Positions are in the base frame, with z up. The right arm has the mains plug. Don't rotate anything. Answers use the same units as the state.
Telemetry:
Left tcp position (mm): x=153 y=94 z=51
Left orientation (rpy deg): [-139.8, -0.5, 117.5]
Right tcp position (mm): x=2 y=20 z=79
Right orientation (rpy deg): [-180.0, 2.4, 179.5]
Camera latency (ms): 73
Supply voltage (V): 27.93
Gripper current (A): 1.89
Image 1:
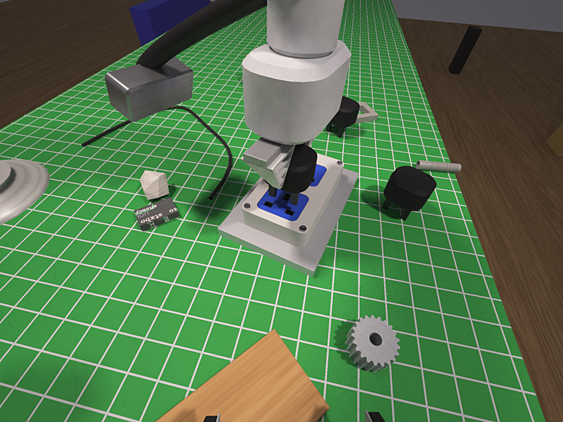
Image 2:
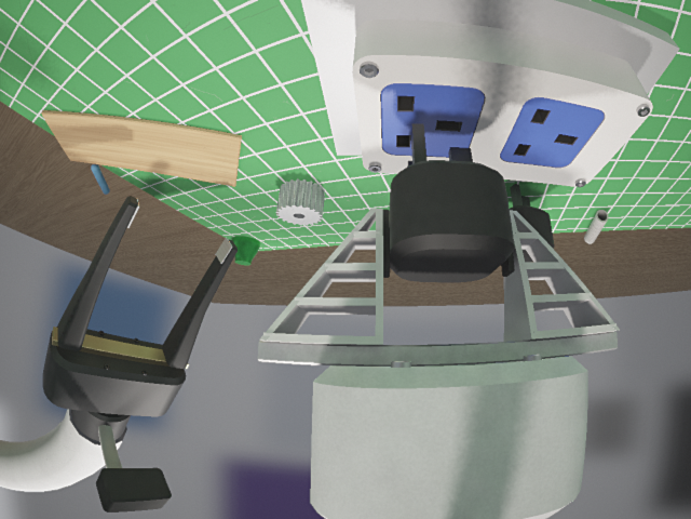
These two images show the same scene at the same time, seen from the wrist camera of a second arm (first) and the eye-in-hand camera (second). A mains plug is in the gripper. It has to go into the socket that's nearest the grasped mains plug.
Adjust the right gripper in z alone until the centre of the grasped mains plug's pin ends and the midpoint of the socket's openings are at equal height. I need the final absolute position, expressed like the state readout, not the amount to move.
x=2 y=20 z=70
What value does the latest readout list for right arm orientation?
[-180.0, 2.4, 179.5]
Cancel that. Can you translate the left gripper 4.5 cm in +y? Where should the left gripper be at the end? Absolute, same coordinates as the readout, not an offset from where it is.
x=153 y=139 z=51
